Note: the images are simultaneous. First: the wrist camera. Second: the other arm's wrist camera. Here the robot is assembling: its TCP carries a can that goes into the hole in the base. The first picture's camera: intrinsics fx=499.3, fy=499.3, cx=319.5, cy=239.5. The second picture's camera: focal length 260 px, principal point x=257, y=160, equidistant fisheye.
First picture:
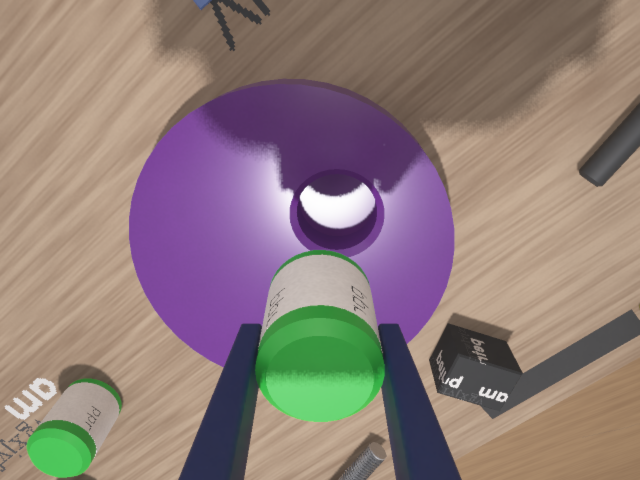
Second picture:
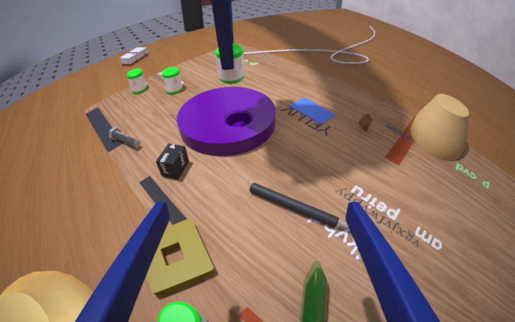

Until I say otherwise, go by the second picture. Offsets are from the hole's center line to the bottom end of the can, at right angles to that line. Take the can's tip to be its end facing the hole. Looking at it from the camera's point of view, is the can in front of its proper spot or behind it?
behind
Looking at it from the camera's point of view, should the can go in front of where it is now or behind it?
front
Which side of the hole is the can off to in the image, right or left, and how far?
Left, 2.9 mm
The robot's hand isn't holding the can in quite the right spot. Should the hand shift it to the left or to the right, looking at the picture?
It should shift it to the right.
